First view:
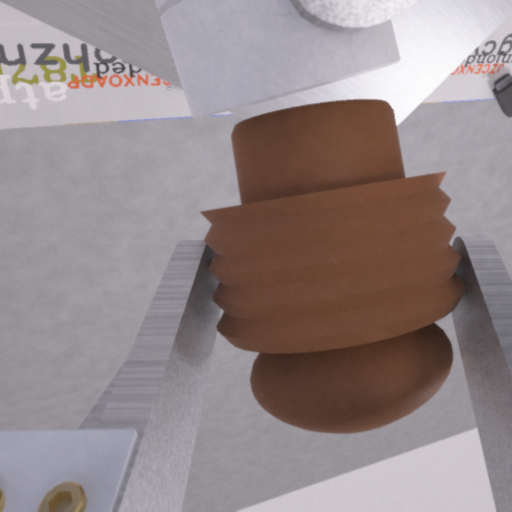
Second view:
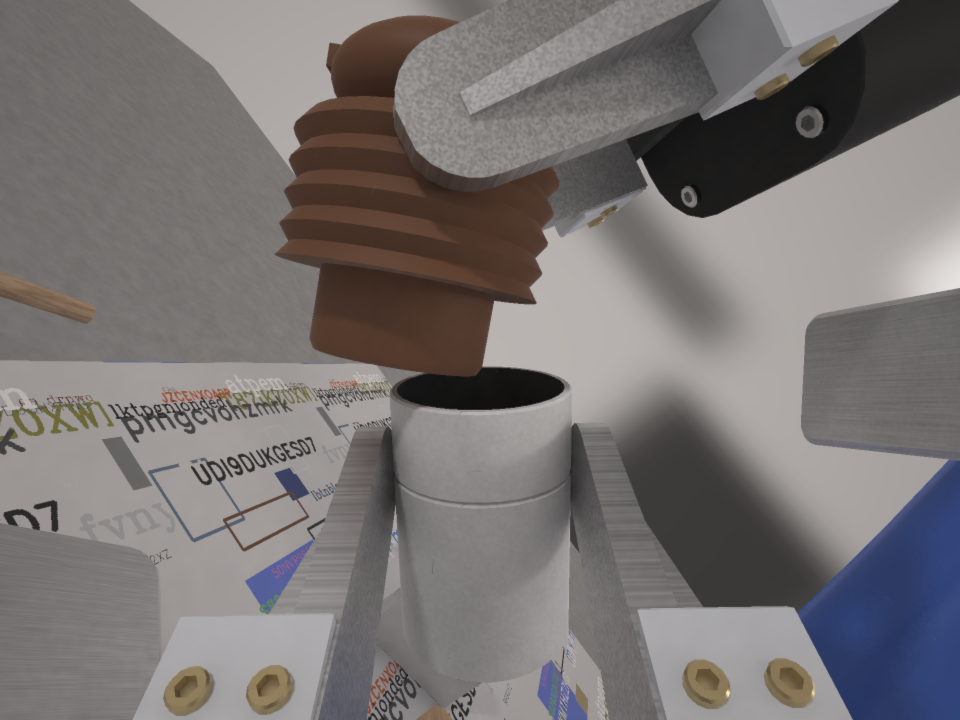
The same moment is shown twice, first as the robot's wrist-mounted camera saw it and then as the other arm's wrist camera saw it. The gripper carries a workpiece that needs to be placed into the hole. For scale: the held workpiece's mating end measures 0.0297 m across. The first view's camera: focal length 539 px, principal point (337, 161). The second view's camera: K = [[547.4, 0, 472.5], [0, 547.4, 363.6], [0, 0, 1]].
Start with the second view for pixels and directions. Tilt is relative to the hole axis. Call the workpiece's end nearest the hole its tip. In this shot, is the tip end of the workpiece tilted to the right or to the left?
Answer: It's tilted to the left.

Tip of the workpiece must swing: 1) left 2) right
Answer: 2

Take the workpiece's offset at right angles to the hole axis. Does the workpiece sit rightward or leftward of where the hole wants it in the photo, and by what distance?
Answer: Leftward, 14.6 mm

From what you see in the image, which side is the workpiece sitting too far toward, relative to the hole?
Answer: The left

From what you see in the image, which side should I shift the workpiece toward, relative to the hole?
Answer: The right

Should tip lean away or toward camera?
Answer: away

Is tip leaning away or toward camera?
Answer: toward

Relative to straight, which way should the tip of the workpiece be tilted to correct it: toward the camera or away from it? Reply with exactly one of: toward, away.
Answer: away

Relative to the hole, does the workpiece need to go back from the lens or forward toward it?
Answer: Back from the lens, 1.8 mm.

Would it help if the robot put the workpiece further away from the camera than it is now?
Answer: Yes
